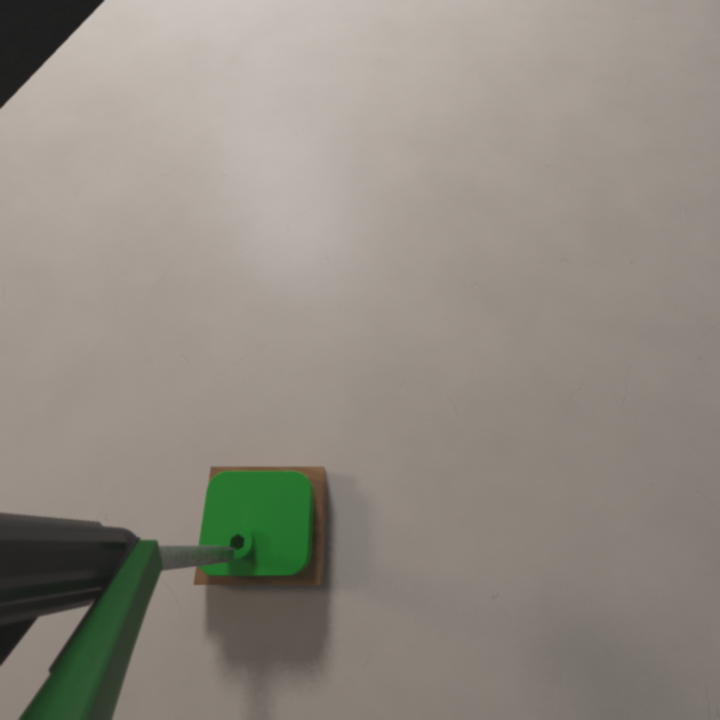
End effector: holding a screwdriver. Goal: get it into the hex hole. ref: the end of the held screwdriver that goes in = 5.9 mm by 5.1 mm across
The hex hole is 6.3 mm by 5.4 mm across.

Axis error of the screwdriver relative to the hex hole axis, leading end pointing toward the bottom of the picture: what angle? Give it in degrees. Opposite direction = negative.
0
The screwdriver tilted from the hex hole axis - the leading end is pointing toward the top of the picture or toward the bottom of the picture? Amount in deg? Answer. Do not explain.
0 degrees
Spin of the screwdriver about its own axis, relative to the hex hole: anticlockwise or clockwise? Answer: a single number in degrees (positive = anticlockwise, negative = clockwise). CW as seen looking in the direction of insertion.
0
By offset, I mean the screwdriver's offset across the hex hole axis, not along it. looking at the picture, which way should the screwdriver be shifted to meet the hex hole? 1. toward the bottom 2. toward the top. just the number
2
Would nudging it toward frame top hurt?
No
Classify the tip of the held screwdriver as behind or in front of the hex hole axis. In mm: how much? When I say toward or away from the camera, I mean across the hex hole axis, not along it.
2.4 mm behind
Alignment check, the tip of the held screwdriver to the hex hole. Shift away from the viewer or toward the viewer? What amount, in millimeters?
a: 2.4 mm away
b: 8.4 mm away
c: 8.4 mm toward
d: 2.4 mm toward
d
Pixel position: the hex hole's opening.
[237, 542]
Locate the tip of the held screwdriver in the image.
[227, 554]
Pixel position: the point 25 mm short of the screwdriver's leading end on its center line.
[206, 555]
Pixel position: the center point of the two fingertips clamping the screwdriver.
[107, 550]
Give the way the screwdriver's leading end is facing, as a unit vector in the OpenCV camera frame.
[0.00, 0.42, 0.91]
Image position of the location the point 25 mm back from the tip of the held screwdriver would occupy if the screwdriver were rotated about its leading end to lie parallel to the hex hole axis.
[206, 555]
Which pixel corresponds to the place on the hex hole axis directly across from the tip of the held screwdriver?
[235, 542]
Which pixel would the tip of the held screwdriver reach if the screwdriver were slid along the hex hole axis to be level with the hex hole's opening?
[229, 554]
